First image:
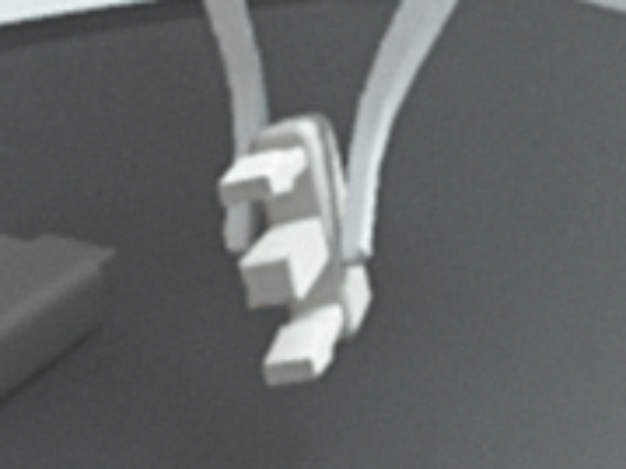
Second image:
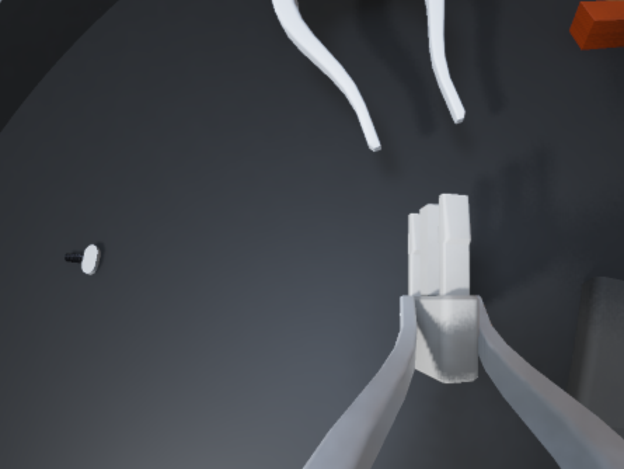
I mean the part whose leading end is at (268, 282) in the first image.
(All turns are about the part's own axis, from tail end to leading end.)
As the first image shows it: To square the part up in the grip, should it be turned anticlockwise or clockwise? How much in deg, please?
Clockwise, 15.4 degrees
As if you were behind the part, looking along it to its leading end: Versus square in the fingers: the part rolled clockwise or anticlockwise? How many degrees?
Clockwise, 15.4 degrees
